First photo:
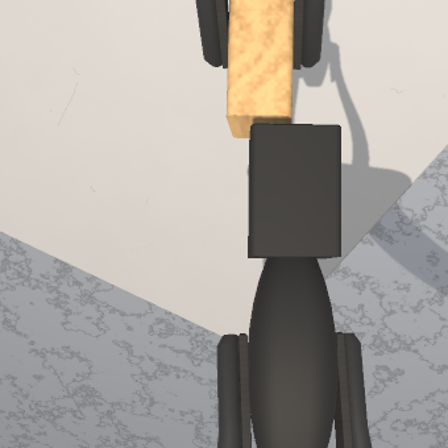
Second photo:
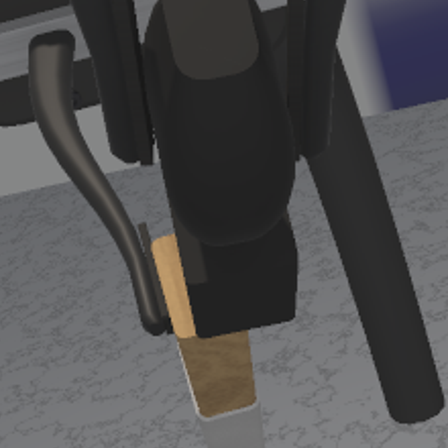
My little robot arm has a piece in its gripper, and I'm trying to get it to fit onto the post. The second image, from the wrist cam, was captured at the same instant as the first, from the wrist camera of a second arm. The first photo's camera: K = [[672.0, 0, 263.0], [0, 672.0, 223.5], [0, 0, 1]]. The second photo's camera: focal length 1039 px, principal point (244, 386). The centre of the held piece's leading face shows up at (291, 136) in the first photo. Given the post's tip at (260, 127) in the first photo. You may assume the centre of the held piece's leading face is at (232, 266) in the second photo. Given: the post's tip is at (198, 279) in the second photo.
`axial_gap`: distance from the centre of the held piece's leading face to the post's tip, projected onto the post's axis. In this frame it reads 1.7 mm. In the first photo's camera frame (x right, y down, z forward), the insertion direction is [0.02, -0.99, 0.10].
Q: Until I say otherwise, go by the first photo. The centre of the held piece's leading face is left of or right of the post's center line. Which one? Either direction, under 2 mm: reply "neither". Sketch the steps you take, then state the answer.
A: Leading end at (291, 136), post at (260, 127)
Gap along the axis ≈ 1.7 mm
Pushed straight on, it lands at (291, 128)
Its miss has a component of 31.2 px right
Scale that way ≈ 4.97 px/mm
Offset = 31.2 / 4.97 = 6.3 mm
So: right
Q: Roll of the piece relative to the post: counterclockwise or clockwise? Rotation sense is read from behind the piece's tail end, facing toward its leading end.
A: clockwise
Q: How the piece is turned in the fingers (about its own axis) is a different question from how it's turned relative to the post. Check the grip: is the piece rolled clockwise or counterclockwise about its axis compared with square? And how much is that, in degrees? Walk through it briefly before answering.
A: Across its leading end, its midline runs from (249, 135) to (333, 136)
Square in the fingers, that would run from (250, 134) to (331, 138)
So it's rolled about 11° counterclockwise
So: counterclockwise, 11°
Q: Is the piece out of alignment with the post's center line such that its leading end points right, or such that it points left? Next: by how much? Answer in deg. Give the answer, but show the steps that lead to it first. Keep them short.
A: Leading end at (291, 136)
50 mm back along its center line: (290, 389)
If it were straight, that would be at (287, 390)
The difference has a component of 3.4 px right
At about 5.15 px/mm, that's 3.4 / 5.15 = 0.7 mm
Its tail end leans asin(0.7 / 50) = 1° that way, so its leading end points left
So: left, 1°
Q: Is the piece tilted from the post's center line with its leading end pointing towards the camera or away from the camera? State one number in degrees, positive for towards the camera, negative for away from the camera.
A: 2
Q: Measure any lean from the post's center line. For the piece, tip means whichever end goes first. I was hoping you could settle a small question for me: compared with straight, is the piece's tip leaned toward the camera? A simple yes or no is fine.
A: Yes
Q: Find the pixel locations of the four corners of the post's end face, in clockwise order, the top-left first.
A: (225, 114), (292, 115), (291, 139), (233, 138)
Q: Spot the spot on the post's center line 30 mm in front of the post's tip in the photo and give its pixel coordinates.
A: (257, 277)
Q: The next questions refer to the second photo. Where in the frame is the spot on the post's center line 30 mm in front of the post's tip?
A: (179, 194)
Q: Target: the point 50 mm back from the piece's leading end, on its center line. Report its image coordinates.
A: (217, 106)
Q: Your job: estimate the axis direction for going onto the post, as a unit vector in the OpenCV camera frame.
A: [0.05, 0.31, 0.95]
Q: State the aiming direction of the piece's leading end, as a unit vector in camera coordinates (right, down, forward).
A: [0.03, 0.28, 0.96]
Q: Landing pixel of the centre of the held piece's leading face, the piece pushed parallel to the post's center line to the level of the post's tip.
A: (233, 270)
